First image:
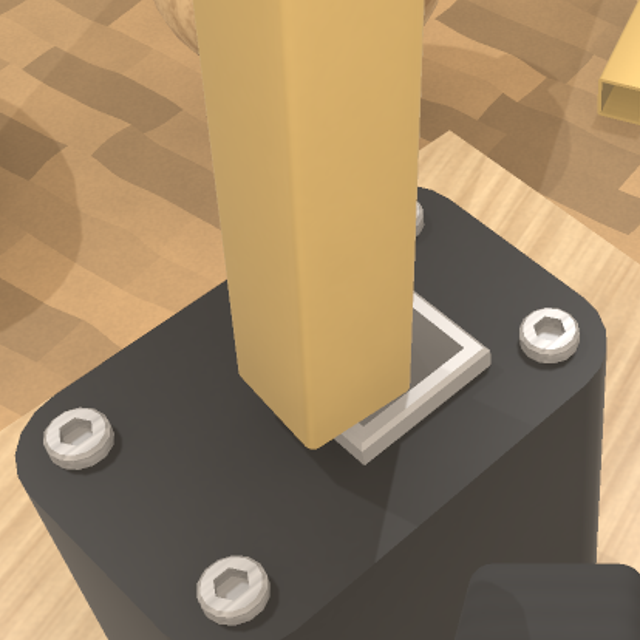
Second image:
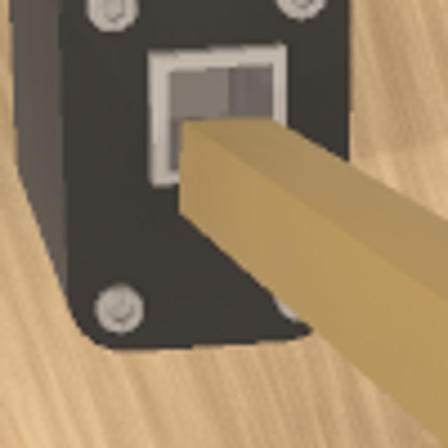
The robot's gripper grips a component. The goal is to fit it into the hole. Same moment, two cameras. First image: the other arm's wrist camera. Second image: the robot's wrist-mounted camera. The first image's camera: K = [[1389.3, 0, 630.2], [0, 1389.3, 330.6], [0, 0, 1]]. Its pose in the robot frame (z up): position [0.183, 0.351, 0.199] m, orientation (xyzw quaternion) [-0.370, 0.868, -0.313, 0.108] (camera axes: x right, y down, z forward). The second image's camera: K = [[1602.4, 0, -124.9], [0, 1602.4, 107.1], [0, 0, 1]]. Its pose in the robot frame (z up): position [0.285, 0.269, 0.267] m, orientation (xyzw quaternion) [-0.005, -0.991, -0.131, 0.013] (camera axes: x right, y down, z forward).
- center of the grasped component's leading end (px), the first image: [324, 378]
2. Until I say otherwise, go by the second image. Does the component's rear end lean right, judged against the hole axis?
yes
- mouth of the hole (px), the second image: [220, 118]
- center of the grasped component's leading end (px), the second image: [226, 166]
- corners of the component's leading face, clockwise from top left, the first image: [234, 370], [337, 310], [413, 386], [311, 452]
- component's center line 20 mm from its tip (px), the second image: [295, 216]
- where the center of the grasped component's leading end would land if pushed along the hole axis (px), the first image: [326, 386]
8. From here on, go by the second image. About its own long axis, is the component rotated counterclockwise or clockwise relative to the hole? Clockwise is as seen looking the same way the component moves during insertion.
clockwise
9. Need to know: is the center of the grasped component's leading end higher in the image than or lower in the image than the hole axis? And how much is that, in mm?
4.9 mm lower
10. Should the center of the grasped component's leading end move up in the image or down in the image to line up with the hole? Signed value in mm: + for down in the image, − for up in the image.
-4.9
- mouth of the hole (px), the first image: [369, 349]
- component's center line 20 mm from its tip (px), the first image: [317, 208]
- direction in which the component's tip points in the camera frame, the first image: [-0.15, 0.61, 0.78]
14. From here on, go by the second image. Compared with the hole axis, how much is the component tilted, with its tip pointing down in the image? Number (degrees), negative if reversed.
3.9
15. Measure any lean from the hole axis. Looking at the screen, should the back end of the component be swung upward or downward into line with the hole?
downward
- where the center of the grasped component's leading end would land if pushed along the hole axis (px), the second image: [224, 163]
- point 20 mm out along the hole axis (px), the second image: [272, 176]
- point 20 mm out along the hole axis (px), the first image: [341, 176]
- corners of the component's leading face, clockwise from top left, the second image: [181, 120], [275, 117], [271, 211], [178, 214]
